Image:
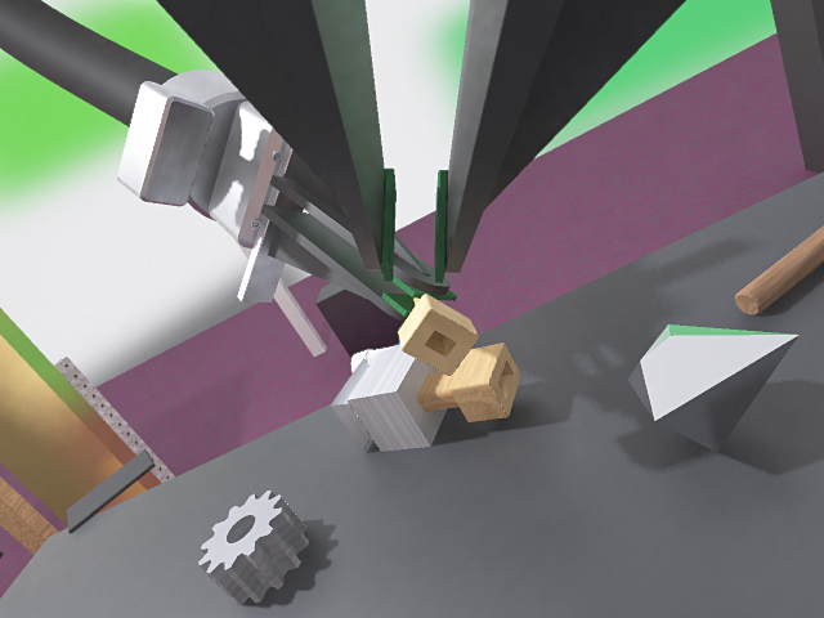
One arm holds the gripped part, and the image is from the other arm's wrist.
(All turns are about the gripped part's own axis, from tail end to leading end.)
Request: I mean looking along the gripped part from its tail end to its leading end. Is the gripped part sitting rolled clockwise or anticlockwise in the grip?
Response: Anticlockwise
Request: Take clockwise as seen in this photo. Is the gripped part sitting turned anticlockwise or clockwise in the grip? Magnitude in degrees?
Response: Clockwise, 10 degrees
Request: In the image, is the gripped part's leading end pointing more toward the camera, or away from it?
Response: Toward
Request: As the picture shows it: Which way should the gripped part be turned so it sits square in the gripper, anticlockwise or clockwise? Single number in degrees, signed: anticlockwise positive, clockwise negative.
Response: +10
